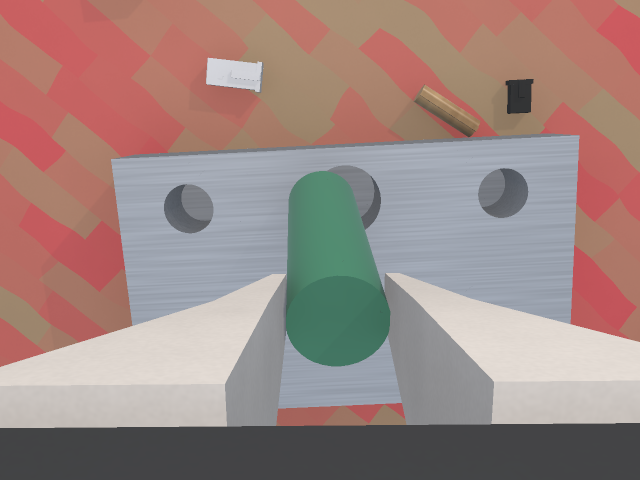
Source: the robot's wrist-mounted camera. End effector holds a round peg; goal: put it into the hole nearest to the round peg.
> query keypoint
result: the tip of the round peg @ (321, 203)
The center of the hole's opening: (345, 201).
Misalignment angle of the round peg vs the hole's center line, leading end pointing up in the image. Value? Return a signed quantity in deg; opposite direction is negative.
+11
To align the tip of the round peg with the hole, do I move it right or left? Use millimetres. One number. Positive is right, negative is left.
+10
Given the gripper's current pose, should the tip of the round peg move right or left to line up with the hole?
right
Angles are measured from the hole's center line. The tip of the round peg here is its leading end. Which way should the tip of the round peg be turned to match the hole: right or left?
Right
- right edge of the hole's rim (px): (380, 201)
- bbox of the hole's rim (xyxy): [309, 165, 380, 235]
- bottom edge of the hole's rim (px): (345, 235)
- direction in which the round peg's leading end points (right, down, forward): [-0.04, -0.40, 0.92]
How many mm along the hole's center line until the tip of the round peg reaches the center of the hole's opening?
Unclear when looking along the axis: probably 0 to 18 mm. A look from the side would settle it.
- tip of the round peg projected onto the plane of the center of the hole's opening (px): (321, 201)
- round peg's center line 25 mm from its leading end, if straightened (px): (321, 213)
